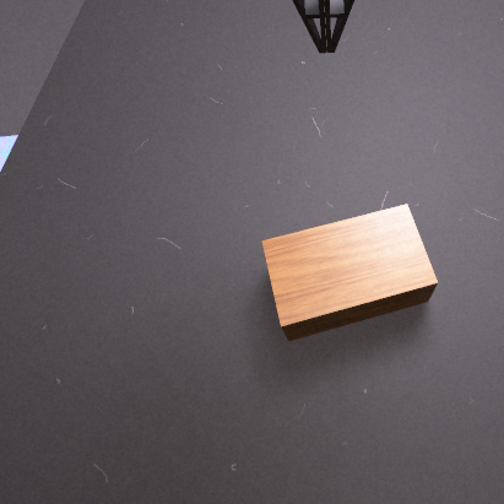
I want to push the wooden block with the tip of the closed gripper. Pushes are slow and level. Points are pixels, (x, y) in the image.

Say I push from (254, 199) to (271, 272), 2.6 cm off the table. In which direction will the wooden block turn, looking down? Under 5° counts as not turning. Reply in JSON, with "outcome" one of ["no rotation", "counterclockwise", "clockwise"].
{"outcome": "counterclockwise"}
